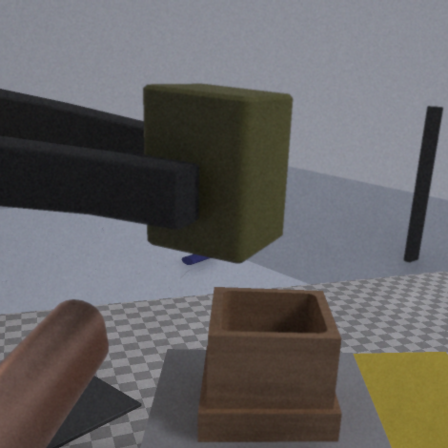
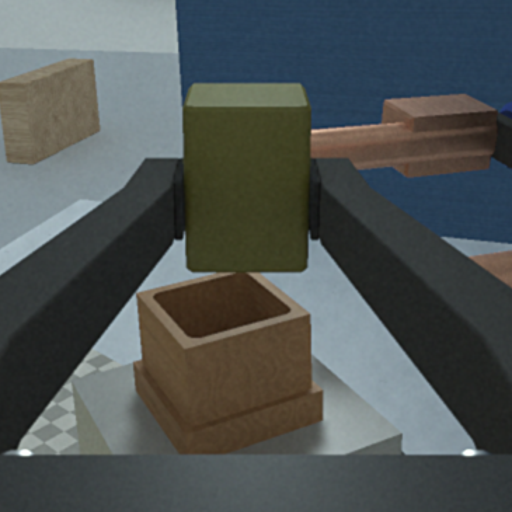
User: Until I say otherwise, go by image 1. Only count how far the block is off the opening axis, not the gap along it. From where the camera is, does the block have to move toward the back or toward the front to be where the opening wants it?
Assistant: back
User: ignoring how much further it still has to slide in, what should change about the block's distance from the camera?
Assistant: make it farther
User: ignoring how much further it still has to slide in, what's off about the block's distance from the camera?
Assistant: it's too close
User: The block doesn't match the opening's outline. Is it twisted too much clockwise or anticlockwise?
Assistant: clockwise
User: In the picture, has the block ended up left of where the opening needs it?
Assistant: Yes
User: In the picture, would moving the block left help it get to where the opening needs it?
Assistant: No
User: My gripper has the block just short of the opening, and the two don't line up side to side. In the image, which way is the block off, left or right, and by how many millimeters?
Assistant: Left, 15.3 mm
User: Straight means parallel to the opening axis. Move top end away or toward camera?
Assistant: away
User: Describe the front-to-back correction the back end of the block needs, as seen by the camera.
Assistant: Leaning away from the camera
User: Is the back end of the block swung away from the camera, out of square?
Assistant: No
